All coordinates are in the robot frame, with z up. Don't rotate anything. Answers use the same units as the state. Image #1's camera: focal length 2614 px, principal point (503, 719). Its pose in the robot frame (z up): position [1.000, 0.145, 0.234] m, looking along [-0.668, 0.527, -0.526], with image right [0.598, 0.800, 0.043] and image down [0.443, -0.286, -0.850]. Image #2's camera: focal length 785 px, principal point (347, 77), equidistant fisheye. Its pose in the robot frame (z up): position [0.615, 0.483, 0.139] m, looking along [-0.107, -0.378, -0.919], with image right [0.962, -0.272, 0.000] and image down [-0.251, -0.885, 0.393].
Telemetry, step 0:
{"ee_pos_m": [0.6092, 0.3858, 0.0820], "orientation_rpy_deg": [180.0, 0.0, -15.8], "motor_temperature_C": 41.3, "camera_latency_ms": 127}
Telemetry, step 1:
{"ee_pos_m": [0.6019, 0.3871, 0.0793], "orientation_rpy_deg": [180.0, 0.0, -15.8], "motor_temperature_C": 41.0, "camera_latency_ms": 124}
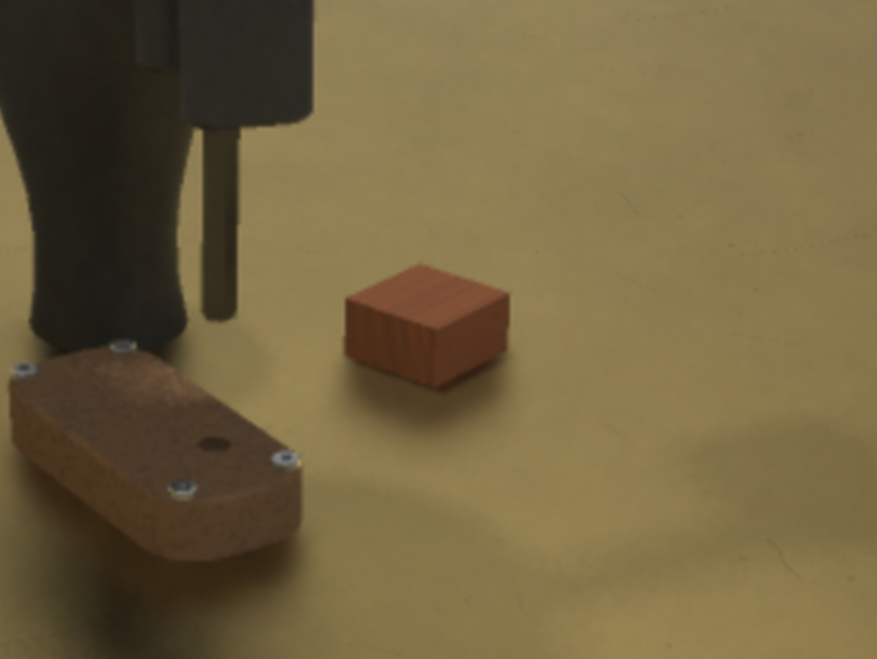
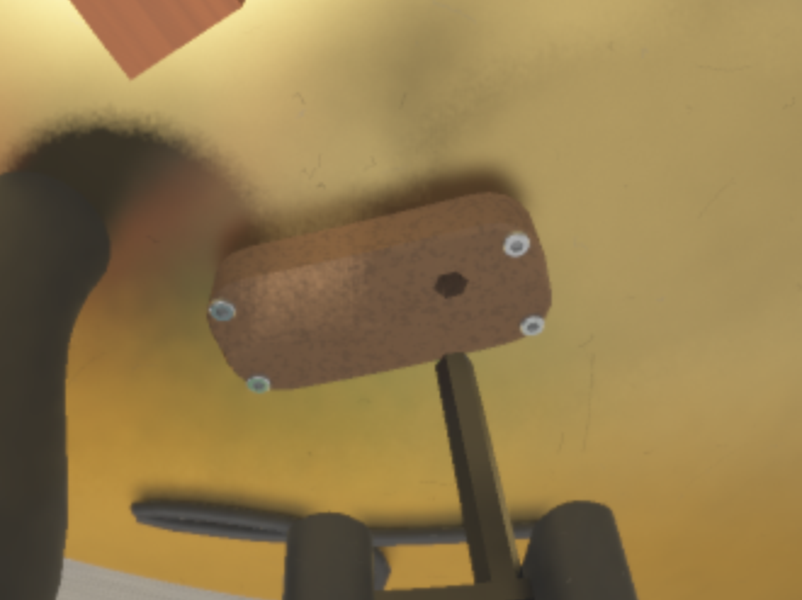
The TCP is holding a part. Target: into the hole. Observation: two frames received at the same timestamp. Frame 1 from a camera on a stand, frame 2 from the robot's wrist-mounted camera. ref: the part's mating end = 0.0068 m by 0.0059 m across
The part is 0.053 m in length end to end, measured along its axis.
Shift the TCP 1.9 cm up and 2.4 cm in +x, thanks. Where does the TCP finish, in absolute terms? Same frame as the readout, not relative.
[0.6259, 0.3871, 0.0983]
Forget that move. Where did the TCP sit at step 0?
[0.6092, 0.3858, 0.0820]
